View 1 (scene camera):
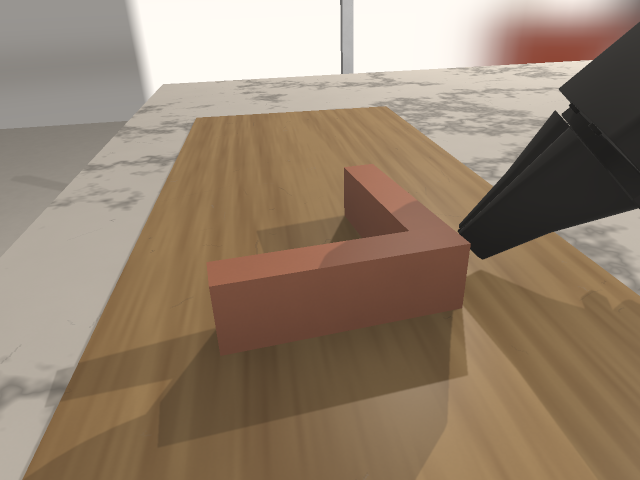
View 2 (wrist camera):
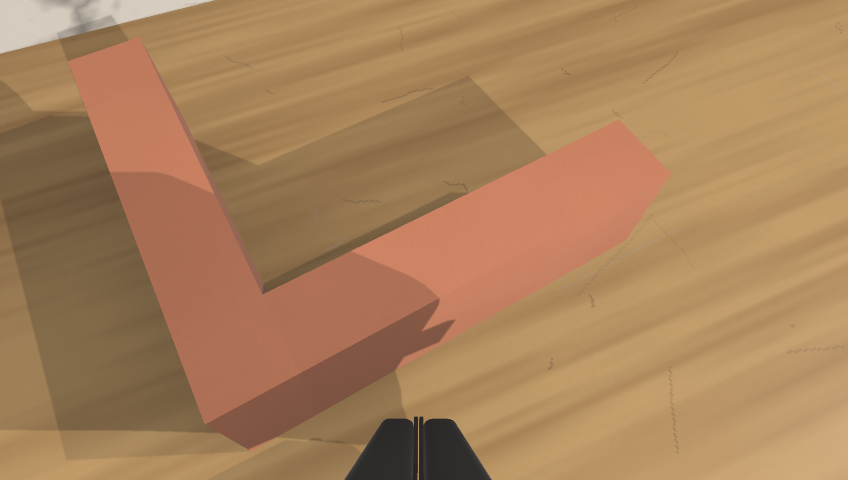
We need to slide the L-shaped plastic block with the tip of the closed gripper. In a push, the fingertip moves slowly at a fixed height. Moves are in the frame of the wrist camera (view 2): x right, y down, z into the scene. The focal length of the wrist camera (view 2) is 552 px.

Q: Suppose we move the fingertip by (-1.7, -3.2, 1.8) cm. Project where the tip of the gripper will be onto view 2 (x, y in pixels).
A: (339, 271)

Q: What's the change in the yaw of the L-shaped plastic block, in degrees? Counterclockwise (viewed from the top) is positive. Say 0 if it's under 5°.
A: 0

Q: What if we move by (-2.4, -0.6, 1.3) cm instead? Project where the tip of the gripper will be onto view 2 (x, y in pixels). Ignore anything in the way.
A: (301, 399)
